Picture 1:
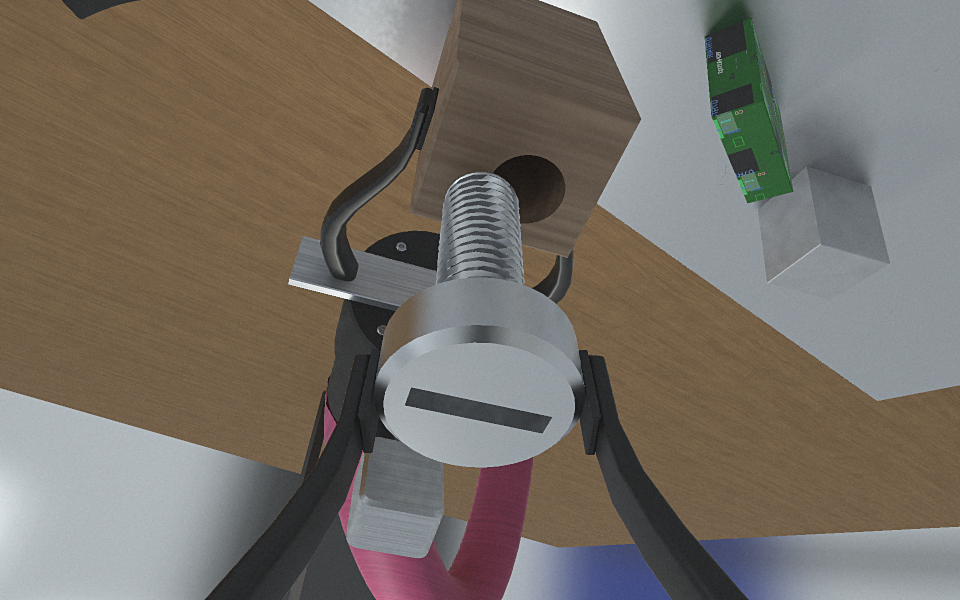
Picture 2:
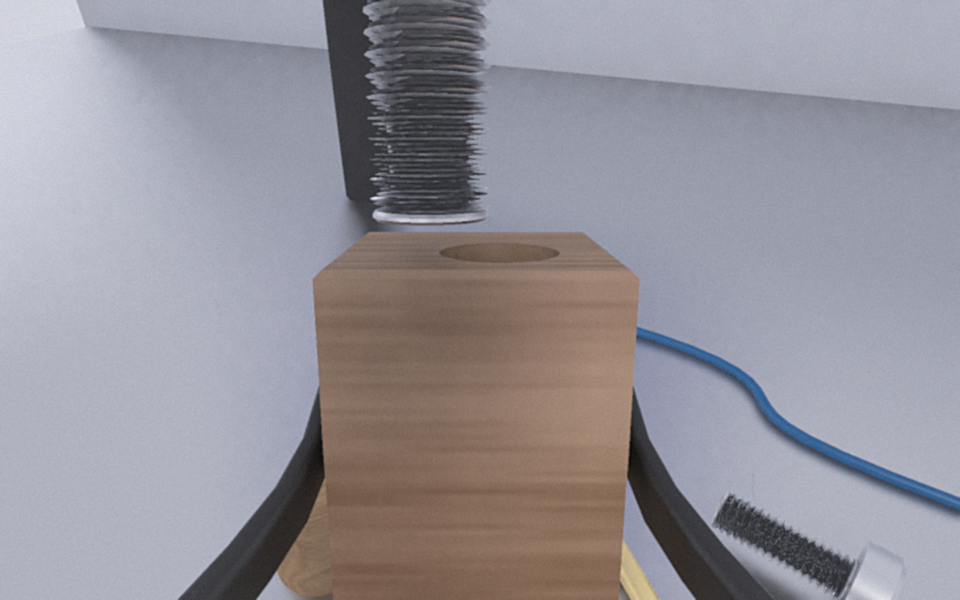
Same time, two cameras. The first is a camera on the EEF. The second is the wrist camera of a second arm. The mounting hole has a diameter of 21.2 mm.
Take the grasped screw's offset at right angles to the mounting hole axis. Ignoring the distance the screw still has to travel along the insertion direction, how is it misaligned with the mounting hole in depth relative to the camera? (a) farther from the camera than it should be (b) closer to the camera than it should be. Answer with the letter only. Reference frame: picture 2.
b

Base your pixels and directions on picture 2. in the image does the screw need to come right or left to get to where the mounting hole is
right
